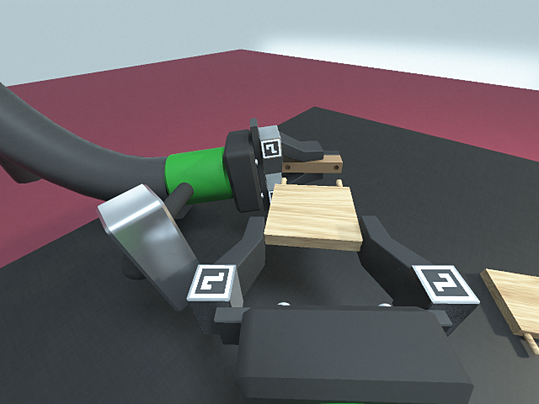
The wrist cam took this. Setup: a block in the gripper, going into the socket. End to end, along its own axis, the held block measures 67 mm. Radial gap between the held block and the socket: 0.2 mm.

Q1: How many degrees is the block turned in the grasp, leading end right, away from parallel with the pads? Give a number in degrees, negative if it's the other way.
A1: 6
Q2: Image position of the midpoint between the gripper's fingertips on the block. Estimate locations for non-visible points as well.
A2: [310, 230]
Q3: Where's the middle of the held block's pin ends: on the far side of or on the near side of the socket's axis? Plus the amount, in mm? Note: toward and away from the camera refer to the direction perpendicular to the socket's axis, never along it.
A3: 3 mm to the near side
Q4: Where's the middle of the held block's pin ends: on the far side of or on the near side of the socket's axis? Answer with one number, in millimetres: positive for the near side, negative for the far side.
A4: 3
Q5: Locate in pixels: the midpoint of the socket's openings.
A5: [311, 167]
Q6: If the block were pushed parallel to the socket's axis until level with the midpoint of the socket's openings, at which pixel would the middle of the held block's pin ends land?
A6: [309, 164]
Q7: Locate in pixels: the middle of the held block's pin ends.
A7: [310, 180]
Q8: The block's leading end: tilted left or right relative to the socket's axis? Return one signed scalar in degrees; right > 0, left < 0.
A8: 3
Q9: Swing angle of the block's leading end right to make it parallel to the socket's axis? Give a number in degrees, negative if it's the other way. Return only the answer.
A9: -3
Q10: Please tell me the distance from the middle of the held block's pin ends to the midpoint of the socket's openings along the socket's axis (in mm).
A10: 26
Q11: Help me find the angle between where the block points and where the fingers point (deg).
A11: 6
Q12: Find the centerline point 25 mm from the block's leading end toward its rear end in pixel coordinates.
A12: [311, 199]
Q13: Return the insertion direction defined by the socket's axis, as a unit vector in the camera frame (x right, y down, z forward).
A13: [0.08, -0.60, 0.79]
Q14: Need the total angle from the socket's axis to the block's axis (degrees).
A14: 3
